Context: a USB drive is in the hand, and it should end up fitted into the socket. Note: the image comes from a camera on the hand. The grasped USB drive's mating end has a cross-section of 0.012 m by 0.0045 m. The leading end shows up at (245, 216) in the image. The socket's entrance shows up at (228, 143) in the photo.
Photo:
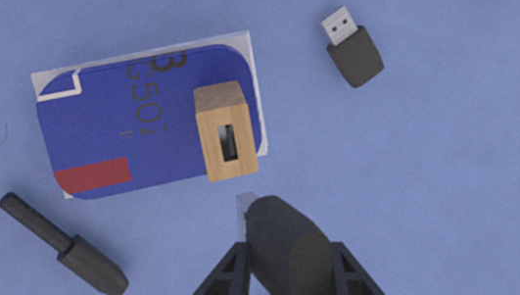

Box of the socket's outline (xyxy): [217, 123, 238, 162]
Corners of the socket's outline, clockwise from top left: (217, 126), (232, 123), (238, 159), (223, 162)
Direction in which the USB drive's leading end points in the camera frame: [-0.45, -0.07, 0.89]
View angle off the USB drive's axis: 30°
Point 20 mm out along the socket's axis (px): (234, 169)
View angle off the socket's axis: 22°

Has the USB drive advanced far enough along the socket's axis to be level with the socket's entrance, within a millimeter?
No
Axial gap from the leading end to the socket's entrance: 40.9 mm
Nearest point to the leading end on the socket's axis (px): (242, 206)
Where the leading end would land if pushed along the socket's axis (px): (230, 151)

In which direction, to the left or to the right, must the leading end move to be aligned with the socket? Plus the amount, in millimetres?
Left, 0.1 mm

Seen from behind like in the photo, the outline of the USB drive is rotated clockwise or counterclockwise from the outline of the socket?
clockwise

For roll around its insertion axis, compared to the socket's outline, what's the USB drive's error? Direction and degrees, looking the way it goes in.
Clockwise 8°

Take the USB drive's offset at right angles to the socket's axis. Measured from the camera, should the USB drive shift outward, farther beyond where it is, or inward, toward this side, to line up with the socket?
Inward

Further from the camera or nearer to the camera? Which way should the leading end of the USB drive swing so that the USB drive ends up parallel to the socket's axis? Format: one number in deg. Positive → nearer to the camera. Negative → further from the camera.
4

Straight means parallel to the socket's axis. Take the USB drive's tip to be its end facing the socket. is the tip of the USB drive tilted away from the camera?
yes
